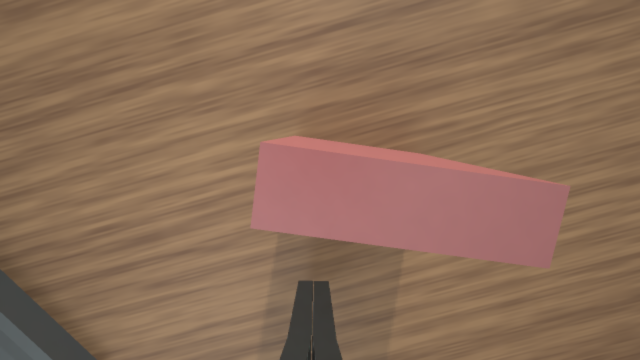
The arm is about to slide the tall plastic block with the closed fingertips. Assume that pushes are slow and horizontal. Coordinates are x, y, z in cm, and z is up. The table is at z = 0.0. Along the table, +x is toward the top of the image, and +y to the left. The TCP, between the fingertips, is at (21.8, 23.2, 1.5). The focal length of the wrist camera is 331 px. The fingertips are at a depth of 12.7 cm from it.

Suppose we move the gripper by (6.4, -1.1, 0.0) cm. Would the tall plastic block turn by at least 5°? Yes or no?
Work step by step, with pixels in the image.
The push goes from (313, 297) to (343, 129).
In the image, it goes mostly up.
The center of mass is at (370, 175). Projected to the push's height, it's at (359, 165).
The push's line passes left of the center of mass.
Pushing up, left of the center of mass, turns it clockwise.
Answer: Yes

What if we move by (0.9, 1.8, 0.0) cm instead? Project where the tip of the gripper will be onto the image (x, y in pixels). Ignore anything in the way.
(264, 276)
